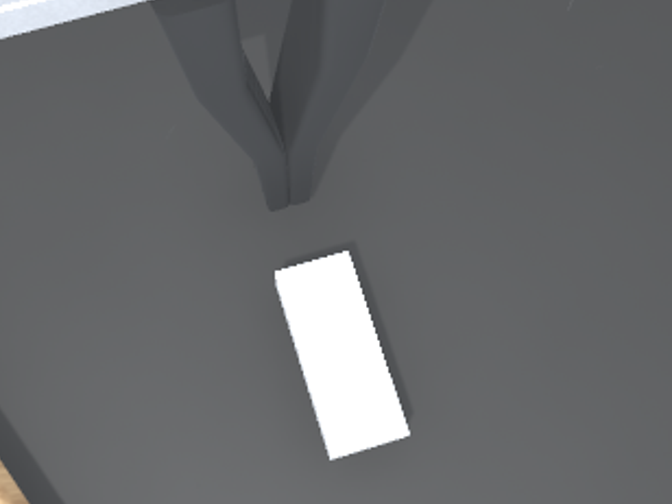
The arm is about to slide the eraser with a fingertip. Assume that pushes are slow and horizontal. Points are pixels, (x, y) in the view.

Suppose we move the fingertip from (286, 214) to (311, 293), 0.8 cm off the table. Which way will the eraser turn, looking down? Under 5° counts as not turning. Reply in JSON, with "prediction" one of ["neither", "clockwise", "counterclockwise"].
{"prediction": "neither"}
